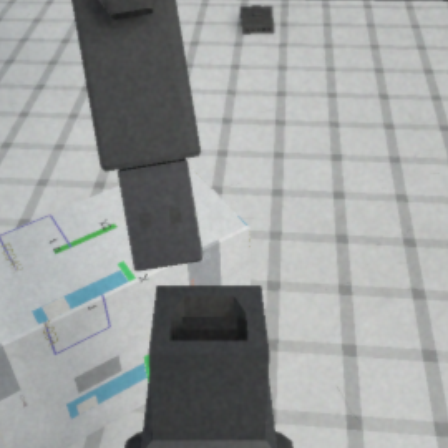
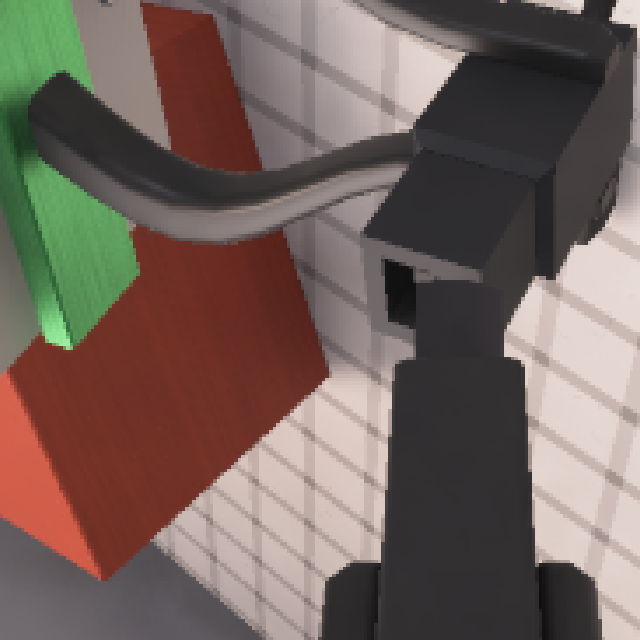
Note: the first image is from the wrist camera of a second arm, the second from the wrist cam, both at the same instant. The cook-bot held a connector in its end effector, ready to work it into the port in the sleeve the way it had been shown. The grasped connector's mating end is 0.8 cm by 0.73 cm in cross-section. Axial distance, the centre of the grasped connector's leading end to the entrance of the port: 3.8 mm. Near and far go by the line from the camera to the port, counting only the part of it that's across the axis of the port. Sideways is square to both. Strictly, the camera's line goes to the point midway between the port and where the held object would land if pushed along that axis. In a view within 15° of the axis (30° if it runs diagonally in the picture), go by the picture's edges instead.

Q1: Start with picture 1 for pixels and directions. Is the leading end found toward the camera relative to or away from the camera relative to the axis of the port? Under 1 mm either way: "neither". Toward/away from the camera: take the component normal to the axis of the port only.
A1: away
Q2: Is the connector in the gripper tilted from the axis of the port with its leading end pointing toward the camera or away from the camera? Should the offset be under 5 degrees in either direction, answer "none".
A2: toward
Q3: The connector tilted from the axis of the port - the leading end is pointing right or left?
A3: right
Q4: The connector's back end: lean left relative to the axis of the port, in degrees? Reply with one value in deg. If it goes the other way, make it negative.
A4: 8
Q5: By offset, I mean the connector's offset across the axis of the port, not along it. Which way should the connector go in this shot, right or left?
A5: It should go right.
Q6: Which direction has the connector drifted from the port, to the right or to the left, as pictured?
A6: It has drifted to the left.
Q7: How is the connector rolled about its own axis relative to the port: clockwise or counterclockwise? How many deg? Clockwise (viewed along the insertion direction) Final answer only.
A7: 2 degrees counterclockwise
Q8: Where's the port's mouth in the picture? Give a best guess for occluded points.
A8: (208, 317)
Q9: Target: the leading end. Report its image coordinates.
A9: (170, 261)
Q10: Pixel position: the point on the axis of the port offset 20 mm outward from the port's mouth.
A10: (208, 161)
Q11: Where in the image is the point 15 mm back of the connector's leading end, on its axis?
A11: (150, 139)
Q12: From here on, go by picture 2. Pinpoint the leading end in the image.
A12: (460, 314)
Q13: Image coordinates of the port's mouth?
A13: (422, 302)
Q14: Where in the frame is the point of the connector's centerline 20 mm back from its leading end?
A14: (460, 483)
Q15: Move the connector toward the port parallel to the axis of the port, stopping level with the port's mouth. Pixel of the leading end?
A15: (477, 285)
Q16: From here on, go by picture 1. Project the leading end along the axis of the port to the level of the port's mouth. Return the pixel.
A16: (171, 287)
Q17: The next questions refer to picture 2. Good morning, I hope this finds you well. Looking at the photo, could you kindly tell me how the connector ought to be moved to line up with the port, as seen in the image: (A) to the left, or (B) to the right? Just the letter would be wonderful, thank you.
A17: A
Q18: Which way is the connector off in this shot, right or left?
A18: It's off to the right.
